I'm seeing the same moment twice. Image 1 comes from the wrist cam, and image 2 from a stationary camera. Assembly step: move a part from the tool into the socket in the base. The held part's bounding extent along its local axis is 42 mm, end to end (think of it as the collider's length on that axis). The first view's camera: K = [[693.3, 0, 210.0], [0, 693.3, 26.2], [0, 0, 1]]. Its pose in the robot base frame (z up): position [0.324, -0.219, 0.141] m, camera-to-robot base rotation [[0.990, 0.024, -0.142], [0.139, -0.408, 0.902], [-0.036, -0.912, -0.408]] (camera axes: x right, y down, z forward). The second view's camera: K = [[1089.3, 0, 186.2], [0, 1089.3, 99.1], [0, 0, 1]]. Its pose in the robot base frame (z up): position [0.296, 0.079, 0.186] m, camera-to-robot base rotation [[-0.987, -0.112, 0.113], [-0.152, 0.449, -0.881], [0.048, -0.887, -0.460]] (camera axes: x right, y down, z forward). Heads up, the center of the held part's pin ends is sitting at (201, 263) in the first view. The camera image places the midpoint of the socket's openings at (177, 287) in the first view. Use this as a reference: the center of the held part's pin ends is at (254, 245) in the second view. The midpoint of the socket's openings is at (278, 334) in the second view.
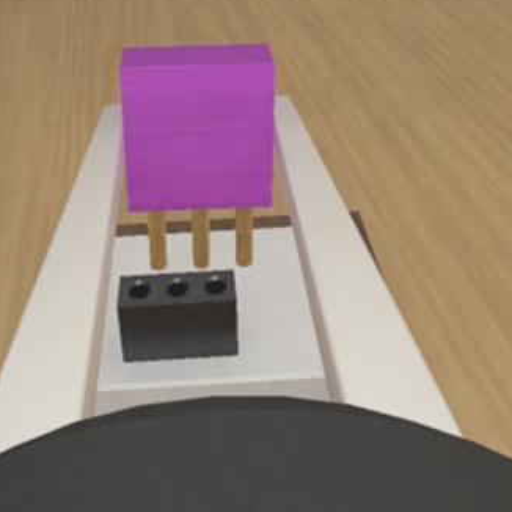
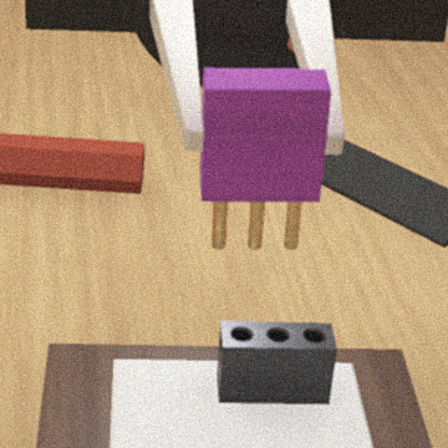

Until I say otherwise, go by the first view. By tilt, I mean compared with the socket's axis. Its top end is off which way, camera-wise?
Away from the camera.
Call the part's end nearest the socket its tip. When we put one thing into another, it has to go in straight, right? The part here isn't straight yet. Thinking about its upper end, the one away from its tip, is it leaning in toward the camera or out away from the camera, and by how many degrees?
Out away from the camera, 3.4 degrees.
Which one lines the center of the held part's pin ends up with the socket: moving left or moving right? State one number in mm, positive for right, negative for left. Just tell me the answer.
-5.1
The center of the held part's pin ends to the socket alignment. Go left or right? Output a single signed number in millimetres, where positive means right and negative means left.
-5.1
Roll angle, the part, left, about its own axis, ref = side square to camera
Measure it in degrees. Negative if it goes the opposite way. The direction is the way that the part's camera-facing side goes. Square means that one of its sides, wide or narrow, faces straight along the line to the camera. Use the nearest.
-0.8
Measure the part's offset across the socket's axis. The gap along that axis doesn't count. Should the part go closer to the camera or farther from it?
Farther
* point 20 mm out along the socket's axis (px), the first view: (171, 211)
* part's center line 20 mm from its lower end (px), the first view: (199, 171)
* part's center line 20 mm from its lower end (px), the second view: (260, 170)
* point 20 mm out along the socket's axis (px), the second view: (286, 259)
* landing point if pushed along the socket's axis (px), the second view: (249, 303)
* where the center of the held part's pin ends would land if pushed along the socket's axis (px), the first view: (204, 326)
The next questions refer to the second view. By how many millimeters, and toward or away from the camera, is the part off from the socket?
9.6 mm away from the camera.
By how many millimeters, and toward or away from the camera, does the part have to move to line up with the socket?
9.6 mm toward the camera.
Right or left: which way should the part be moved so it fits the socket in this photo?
right
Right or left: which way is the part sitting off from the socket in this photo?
left
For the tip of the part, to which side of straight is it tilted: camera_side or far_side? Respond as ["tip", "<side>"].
["tip", "far_side"]
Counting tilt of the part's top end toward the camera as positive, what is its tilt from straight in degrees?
3.6°
